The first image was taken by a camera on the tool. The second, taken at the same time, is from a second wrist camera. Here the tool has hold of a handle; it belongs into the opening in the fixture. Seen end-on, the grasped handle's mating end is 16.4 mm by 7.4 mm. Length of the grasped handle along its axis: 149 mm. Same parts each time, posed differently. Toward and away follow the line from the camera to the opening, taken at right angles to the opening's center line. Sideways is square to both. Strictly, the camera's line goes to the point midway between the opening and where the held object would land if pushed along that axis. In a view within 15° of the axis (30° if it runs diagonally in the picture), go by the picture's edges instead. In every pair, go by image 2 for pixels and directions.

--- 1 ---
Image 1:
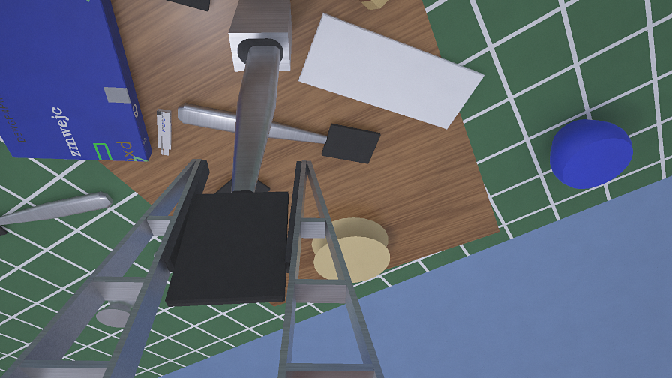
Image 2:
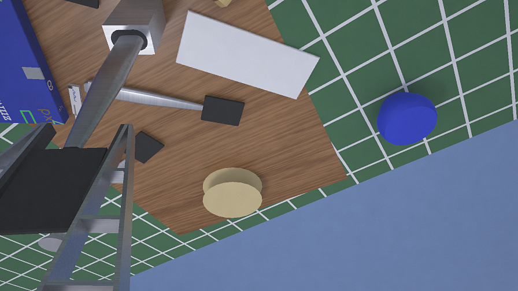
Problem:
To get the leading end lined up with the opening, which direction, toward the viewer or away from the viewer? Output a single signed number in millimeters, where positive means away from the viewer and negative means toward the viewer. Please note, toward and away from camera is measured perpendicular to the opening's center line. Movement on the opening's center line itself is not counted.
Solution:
+3.2
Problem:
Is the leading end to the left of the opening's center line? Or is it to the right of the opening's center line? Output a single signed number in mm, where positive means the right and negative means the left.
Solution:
+1.0
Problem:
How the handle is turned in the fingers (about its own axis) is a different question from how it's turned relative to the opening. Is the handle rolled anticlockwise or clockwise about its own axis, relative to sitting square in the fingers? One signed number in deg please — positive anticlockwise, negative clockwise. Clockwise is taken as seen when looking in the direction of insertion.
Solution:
0
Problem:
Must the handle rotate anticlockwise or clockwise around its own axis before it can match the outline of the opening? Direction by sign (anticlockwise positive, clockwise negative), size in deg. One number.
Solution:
0

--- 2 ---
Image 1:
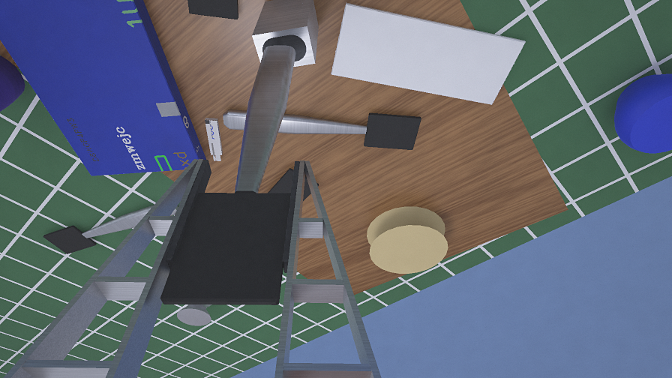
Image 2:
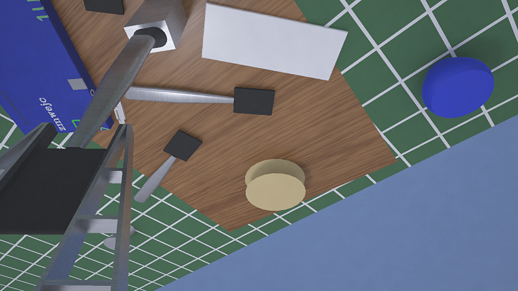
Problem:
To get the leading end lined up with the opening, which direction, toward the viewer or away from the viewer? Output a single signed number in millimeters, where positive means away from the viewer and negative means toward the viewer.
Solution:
+2.7
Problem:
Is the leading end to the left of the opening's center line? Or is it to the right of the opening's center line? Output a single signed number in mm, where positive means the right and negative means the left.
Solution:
-3.2
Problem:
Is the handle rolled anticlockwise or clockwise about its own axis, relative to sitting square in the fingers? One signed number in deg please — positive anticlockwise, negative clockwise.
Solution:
+1
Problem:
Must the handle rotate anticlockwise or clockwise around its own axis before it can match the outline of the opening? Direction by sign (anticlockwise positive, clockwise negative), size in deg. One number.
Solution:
+10

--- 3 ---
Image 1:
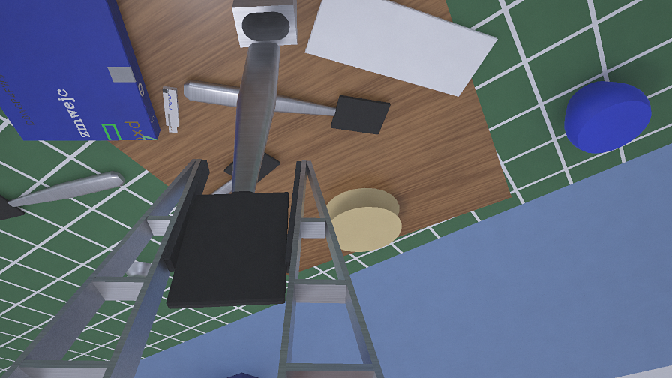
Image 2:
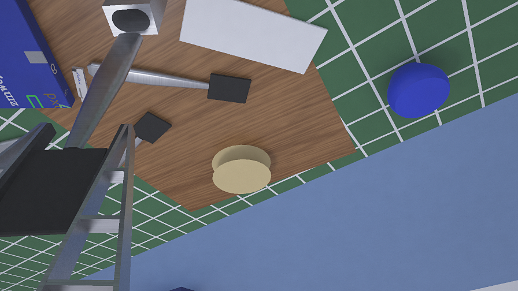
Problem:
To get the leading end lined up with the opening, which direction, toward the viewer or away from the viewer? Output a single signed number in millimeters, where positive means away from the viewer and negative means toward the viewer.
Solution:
-8.1
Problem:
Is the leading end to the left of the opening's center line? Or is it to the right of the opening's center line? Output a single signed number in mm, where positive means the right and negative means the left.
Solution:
+3.8
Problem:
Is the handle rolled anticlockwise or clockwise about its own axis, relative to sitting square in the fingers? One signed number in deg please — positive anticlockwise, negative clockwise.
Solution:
0
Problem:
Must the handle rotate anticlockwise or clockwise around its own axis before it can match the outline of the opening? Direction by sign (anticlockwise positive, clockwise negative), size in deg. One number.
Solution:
+2
